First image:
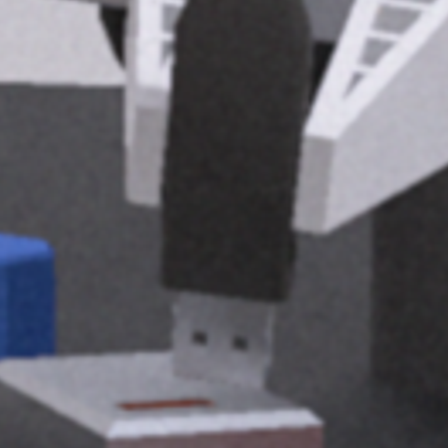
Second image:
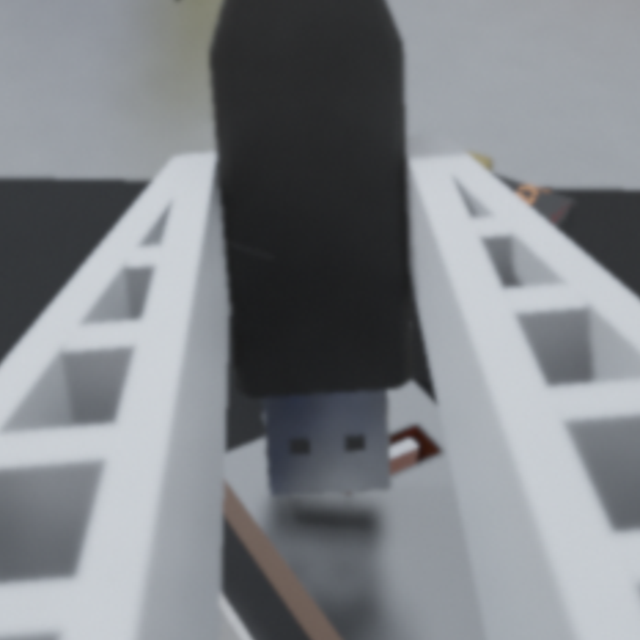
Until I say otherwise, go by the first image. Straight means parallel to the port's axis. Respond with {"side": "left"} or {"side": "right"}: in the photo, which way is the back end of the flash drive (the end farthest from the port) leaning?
{"side": "right"}
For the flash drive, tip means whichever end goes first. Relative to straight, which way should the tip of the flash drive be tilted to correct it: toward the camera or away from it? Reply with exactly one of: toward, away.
toward
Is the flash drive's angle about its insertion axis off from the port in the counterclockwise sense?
No.
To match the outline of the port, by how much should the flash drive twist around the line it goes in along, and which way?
Anticlockwise, 30°.
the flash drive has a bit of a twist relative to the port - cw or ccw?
cw
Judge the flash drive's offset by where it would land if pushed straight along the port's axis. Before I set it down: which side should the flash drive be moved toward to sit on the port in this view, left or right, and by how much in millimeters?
Left, 7.0 millimeters
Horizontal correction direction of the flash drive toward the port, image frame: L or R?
L
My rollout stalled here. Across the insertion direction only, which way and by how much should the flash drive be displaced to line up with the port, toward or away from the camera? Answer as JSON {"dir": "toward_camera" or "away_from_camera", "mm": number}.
{"dir": "toward_camera", "mm": 5.0}
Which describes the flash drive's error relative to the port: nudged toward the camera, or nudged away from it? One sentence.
It's nudged away from the camera.
